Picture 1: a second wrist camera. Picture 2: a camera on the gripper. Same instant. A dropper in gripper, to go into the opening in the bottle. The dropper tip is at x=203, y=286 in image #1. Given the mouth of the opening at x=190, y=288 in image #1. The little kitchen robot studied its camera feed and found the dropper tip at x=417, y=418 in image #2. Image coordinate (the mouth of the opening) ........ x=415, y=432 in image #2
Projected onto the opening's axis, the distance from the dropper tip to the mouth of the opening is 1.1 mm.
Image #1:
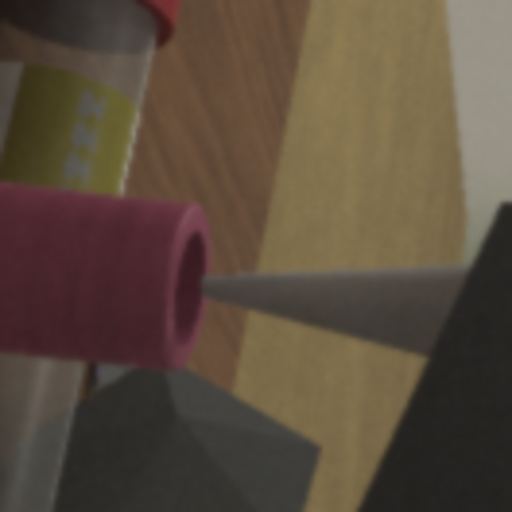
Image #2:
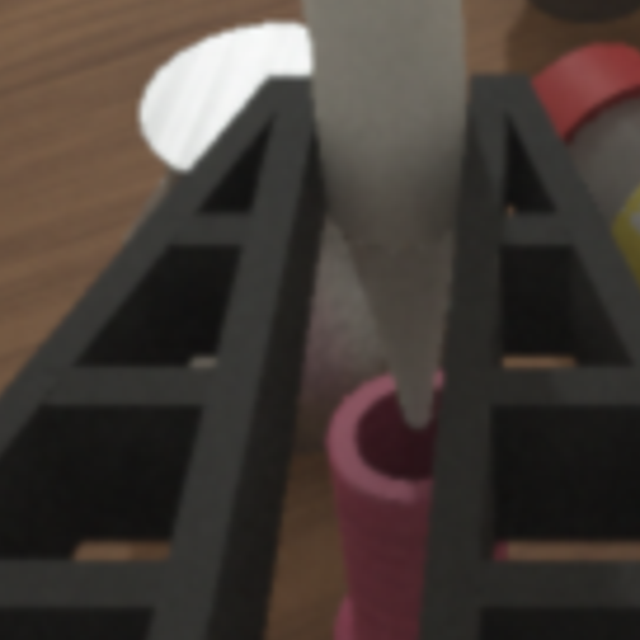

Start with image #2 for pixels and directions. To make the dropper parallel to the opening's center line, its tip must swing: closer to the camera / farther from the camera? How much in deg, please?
0°
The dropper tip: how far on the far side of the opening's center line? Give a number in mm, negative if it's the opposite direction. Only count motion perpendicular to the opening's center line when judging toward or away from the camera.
0.7
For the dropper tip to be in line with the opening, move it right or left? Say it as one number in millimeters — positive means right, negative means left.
-0.4
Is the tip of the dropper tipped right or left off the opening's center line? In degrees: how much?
0°
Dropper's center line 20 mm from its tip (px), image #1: x=397, y=307
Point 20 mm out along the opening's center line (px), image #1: x=385, y=309
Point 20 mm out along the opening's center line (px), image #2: x=401, y=290
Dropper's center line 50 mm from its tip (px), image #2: x=383, y=14
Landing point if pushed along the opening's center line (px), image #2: x=418, y=426
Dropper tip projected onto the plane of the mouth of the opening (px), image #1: x=192, y=285
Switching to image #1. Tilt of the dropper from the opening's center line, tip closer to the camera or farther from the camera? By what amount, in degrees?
0°
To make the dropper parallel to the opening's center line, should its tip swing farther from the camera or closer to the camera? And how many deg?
0°
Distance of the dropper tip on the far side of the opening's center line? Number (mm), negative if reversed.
0.8
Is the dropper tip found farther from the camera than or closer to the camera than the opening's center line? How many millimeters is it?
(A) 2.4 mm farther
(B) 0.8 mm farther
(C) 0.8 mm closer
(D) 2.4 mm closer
B
